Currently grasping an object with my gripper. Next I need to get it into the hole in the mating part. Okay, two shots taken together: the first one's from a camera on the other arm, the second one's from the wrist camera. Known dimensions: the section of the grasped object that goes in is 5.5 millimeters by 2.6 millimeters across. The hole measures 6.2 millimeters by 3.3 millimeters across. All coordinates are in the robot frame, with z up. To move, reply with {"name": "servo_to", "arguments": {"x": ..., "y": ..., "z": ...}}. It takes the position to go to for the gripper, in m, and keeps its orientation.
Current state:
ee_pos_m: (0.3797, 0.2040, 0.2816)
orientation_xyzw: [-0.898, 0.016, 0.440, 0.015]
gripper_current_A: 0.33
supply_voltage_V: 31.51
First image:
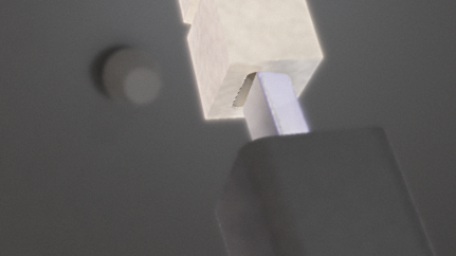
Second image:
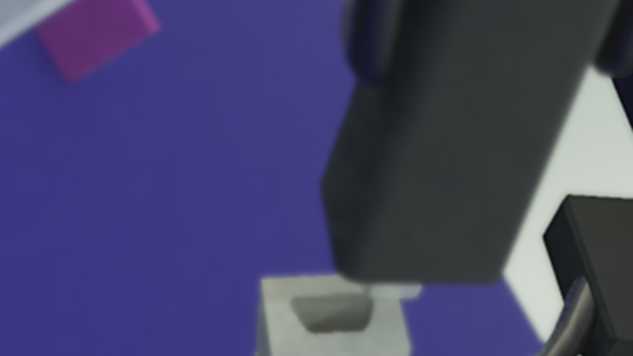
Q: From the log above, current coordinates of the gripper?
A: (0.3797, 0.2040, 0.2816)

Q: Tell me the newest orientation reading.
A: [-0.898, 0.016, 0.440, 0.015]
